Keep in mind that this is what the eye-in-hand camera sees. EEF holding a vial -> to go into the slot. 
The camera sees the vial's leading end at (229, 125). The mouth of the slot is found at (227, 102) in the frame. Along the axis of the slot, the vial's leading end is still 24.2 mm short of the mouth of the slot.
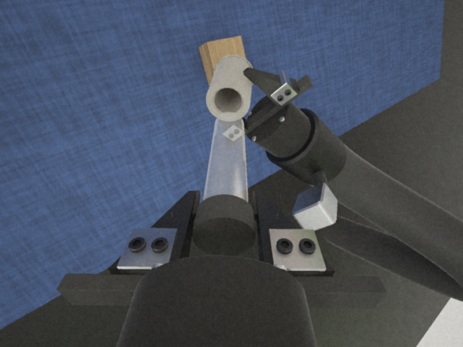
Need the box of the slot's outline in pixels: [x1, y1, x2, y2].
[214, 88, 241, 114]
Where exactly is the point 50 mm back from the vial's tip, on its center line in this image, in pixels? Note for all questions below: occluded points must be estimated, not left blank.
(227, 163)
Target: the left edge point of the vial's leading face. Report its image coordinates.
(216, 122)
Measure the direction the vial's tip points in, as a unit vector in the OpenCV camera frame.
[0.01, -0.63, 0.77]
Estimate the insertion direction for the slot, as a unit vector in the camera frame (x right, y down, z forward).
[0.11, -0.73, 0.68]
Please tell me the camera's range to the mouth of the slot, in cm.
20.0 cm
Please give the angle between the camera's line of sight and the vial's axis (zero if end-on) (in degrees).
27°
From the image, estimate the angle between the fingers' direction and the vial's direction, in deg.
0°
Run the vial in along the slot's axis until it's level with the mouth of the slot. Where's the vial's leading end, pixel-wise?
(232, 108)
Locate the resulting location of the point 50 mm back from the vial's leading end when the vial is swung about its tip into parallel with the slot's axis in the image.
(220, 171)
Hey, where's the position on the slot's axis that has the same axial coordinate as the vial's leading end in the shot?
(224, 118)
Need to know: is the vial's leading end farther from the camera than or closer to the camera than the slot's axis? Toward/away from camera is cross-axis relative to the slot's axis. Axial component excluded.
farther
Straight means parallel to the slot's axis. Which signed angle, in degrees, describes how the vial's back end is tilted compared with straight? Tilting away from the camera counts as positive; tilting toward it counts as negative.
-8°
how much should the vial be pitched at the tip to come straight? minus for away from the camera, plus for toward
+8°
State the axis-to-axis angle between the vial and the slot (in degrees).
9°
